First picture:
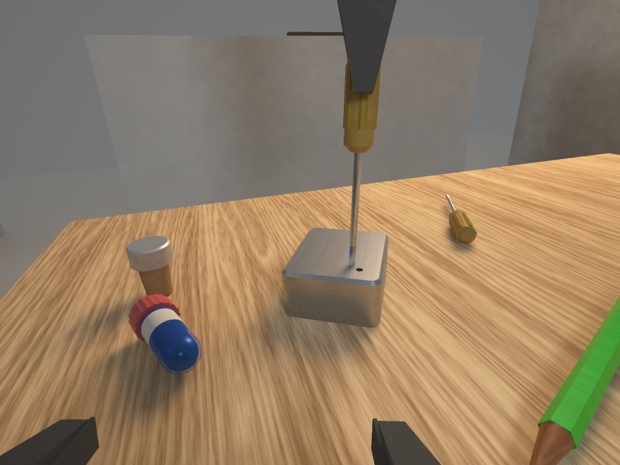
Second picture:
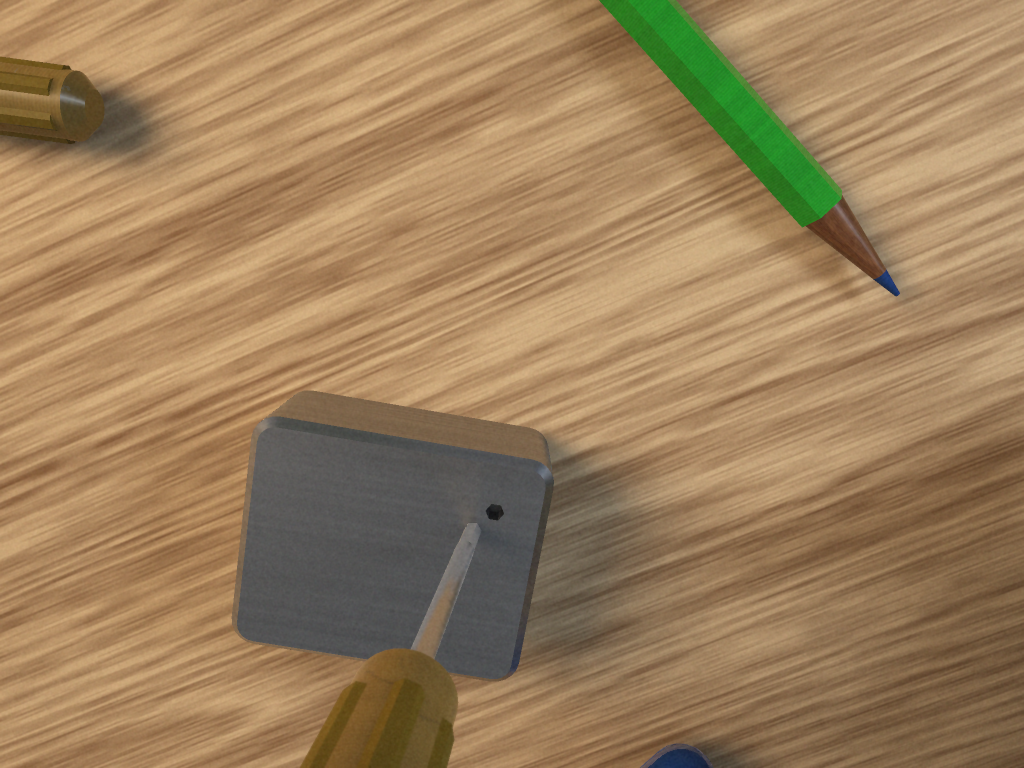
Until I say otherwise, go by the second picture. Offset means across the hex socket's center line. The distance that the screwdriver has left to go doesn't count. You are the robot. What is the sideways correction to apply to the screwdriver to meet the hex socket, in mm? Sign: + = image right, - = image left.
+3.9 mm

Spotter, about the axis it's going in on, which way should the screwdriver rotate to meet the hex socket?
Clockwise

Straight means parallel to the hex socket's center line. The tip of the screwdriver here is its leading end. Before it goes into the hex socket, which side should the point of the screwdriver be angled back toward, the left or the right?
It should be angled back toward the left.

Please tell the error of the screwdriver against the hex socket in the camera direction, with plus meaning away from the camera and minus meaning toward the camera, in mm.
+4.0 mm

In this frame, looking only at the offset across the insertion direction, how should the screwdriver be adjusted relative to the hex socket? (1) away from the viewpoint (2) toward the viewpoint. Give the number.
2

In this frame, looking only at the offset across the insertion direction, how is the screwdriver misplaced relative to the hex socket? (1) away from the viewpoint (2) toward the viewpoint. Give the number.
1

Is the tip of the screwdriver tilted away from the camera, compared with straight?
Yes
